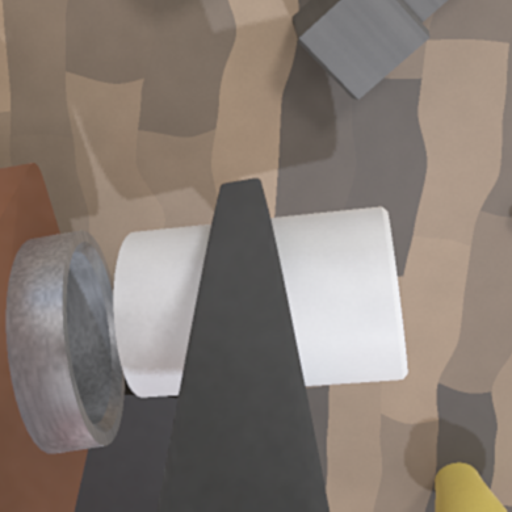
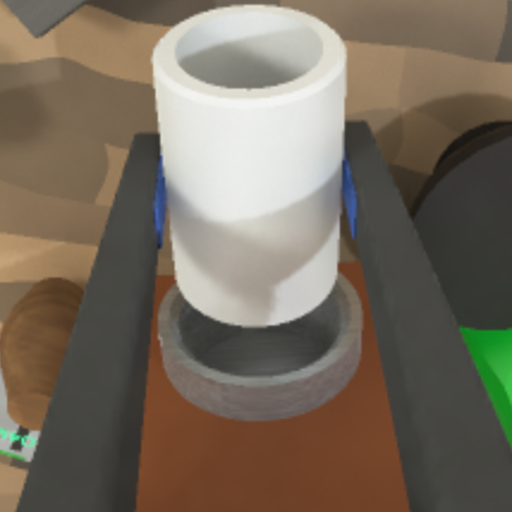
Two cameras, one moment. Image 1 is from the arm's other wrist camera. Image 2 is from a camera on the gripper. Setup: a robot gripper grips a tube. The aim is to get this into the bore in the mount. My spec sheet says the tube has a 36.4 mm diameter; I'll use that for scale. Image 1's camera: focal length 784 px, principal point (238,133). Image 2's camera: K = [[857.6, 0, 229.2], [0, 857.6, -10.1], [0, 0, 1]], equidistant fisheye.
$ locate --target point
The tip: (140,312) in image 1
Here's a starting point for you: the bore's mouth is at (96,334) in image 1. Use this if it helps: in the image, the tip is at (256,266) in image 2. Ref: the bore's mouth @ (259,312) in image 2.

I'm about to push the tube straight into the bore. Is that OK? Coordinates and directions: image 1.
Not yet. Tilt the tube's rear end 4° toward the top of the picture and 5° away from the viewer, pivoting on its tip. Move the tube 3 mm toward the bottom of the picture and 5 mm toward the viewer. Then slide it straight in.
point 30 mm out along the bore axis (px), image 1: (230,312)
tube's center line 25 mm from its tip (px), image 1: (248,303)
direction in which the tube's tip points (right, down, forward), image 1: [-0.98, 0.12, 0.15]
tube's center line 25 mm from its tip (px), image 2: (253,181)
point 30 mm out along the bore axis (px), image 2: (253,206)
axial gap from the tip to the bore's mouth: 9 mm
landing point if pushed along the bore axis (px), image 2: (258,296)
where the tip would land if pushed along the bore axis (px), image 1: (100,319)
